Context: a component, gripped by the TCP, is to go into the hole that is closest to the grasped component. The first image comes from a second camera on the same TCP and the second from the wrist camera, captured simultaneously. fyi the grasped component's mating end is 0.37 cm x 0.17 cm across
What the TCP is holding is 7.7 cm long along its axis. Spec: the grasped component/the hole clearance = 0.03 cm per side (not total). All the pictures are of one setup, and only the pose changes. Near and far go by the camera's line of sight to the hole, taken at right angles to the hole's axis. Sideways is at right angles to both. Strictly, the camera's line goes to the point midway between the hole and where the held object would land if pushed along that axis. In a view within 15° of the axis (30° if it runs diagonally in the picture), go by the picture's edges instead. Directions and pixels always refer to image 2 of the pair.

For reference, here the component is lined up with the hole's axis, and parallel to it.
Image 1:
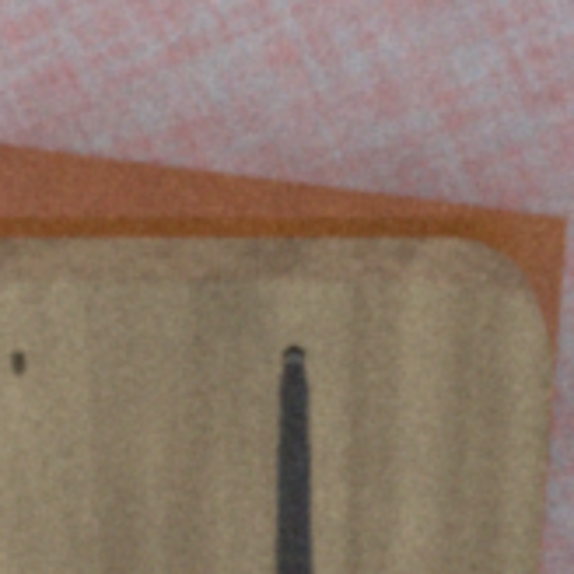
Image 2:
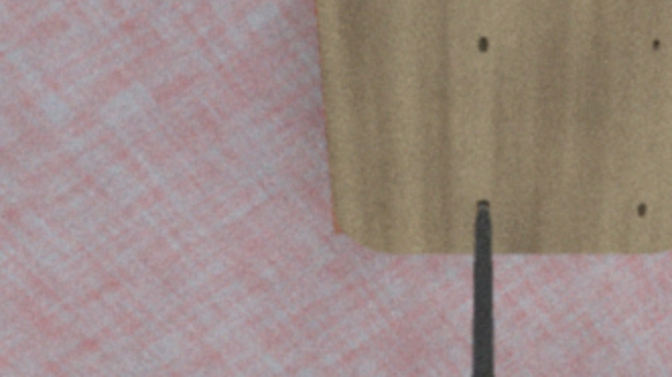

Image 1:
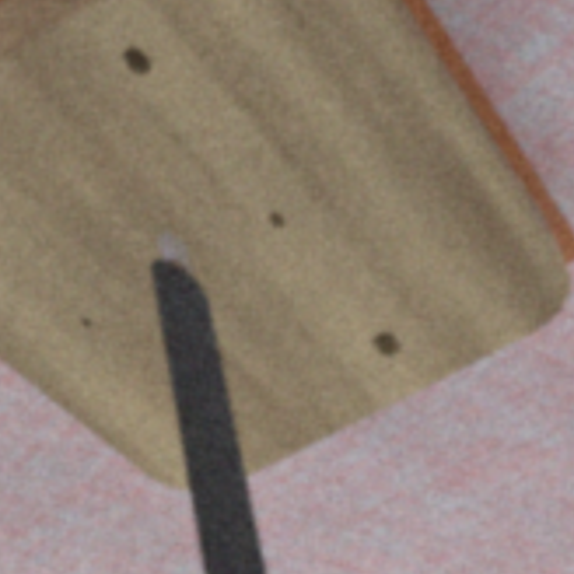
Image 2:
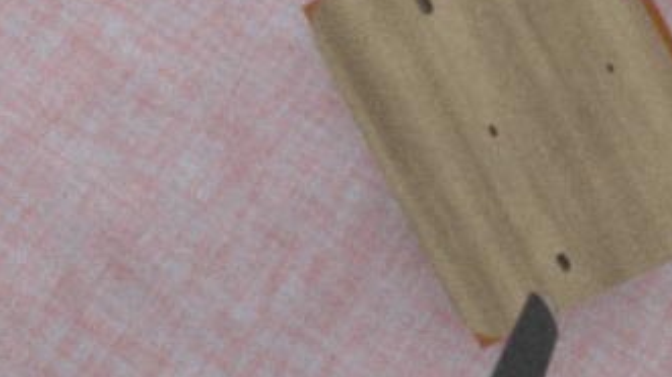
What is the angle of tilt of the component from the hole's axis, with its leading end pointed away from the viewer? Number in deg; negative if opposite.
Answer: 0

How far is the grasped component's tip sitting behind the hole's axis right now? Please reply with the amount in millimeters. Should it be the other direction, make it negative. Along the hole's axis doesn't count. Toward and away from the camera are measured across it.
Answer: 0.1
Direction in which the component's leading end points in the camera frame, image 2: [0.20, -0.04, 0.98]

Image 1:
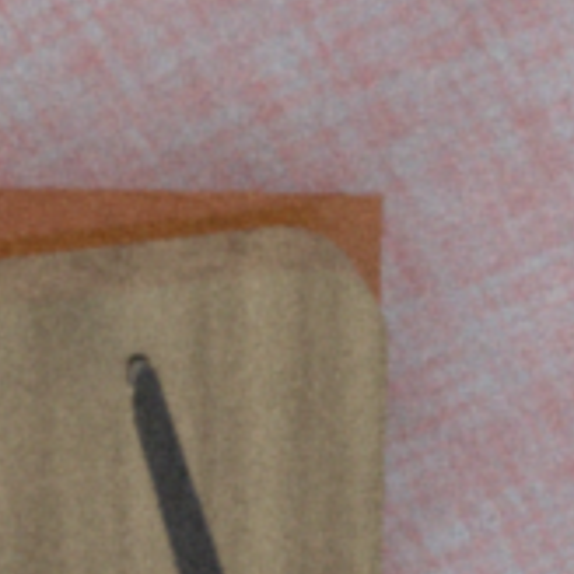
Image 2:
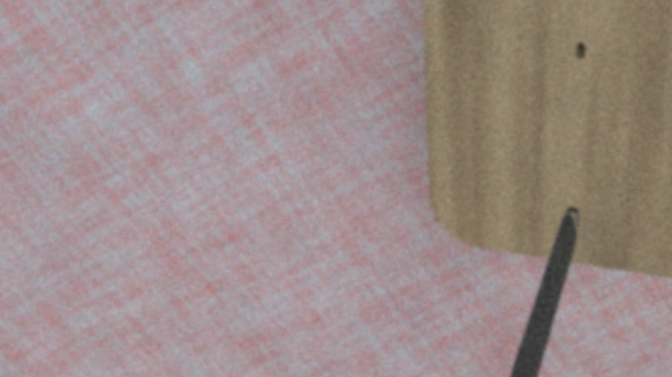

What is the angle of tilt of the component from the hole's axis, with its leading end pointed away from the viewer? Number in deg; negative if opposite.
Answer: 0

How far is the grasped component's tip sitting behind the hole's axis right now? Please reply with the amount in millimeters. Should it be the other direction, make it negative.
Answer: 0.0

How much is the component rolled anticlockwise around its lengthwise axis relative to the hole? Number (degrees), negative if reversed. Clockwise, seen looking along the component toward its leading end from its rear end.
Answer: 0
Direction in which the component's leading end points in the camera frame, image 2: [0.26, -0.36, 0.89]

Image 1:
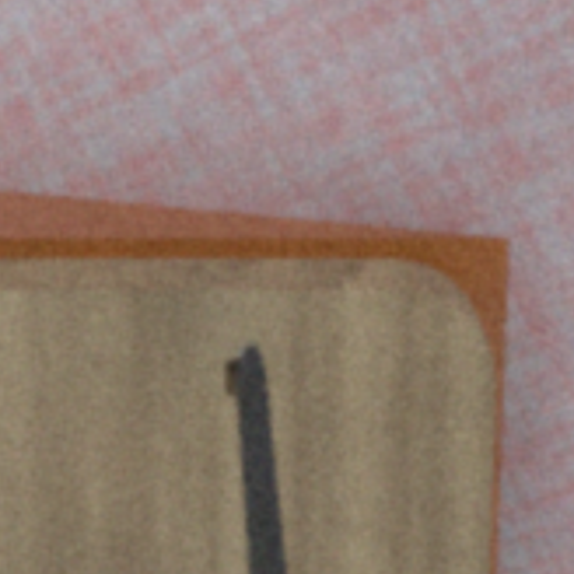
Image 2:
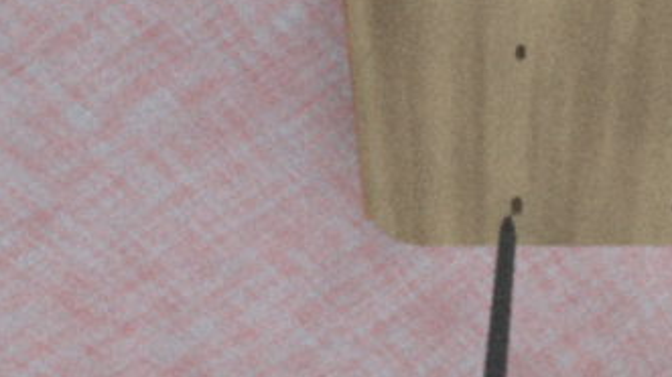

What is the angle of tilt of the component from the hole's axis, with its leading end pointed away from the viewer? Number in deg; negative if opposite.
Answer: 11

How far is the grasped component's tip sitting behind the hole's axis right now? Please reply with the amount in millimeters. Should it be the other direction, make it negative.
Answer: 3.0

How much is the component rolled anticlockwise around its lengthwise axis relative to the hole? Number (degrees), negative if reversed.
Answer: 0
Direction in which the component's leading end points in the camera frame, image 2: [0.08, -0.34, 0.94]
